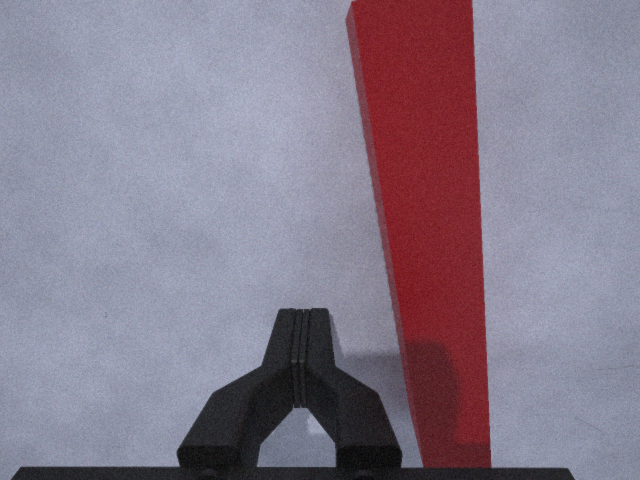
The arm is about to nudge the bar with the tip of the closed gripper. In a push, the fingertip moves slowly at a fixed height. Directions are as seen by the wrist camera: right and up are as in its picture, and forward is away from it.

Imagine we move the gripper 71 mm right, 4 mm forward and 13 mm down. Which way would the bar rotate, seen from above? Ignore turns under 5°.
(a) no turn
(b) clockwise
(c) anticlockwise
c

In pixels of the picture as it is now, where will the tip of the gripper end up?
(482, 359)

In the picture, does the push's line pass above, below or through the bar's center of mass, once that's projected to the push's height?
Below it
